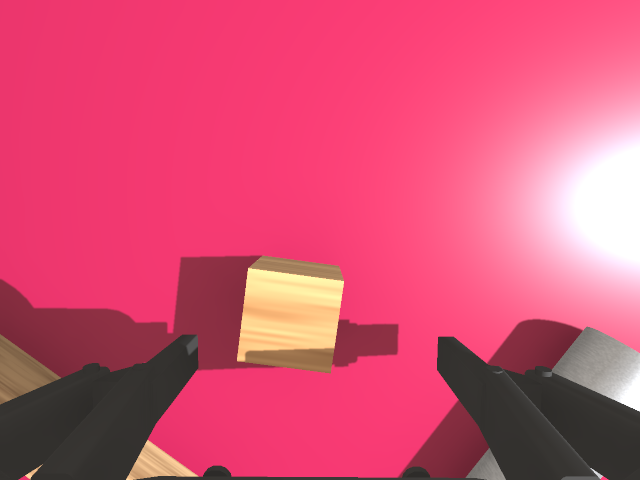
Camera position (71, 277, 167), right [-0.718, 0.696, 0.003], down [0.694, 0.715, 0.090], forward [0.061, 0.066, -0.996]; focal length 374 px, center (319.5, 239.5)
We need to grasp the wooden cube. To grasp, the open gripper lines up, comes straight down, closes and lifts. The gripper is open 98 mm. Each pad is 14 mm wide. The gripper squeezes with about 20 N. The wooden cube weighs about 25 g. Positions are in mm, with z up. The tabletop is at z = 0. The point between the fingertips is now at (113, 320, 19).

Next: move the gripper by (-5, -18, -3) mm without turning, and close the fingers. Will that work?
Yes.

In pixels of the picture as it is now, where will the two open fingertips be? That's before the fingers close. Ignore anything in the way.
(177, 310) and (414, 311)

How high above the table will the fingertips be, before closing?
16 mm

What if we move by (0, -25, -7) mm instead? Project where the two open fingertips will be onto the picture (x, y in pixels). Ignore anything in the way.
(160, 304) and (392, 305)

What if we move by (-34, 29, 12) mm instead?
(305, 357) and (565, 359)
